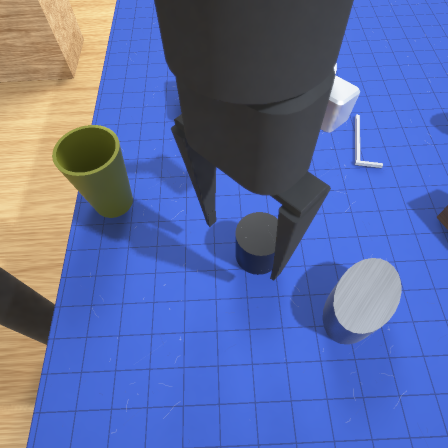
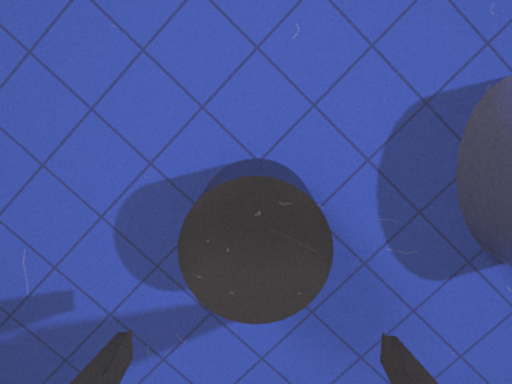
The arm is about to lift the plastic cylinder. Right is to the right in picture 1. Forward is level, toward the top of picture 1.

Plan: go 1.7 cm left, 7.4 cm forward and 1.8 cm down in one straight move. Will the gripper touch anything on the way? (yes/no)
yes
